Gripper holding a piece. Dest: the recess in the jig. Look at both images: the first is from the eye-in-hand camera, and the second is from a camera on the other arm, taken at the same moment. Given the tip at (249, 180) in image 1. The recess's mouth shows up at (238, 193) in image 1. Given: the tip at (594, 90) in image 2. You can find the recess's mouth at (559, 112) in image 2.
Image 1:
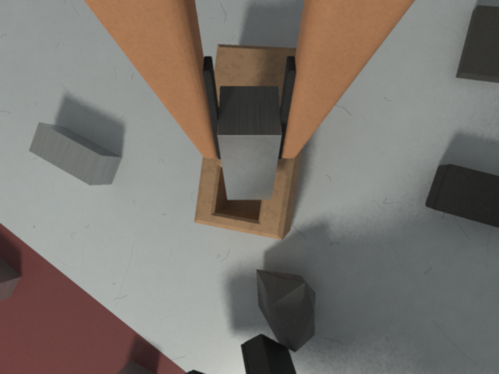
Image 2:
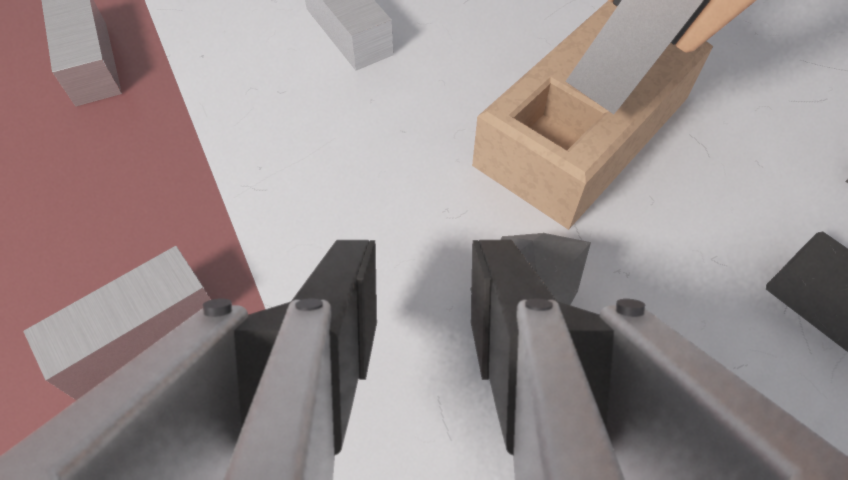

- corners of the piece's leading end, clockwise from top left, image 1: (228, 161), (270, 161), (271, 199), (227, 199)
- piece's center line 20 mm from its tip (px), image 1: (249, 154)
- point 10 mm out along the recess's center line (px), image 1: (231, 194)
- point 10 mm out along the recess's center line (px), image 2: (565, 89)
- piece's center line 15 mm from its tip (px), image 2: (625, 47)
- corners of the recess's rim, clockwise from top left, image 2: (513, 114), (551, 80), (604, 110), (567, 147)
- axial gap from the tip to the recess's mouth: 0.0083 m
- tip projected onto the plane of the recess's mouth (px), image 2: (587, 110)
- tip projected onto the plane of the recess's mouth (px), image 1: (254, 179)

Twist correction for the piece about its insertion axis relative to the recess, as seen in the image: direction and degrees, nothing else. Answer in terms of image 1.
clockwise 12°

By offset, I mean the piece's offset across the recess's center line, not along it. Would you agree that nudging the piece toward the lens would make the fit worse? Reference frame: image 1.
Yes

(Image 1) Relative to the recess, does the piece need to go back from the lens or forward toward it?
Back from the lens, 7.7 mm.

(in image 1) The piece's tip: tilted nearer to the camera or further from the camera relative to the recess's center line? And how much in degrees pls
18 deg further

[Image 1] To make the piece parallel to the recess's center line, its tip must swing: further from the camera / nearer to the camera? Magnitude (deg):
18 deg nearer

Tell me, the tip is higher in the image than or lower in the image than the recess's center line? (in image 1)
higher

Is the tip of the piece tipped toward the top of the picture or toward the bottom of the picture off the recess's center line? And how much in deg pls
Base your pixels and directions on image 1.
25 deg down

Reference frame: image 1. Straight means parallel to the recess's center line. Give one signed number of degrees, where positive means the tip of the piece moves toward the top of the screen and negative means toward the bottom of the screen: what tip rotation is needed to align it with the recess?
25

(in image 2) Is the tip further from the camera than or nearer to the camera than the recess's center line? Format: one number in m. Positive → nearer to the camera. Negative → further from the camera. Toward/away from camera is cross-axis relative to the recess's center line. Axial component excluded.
-0.0041

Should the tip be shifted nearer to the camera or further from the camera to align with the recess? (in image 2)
nearer
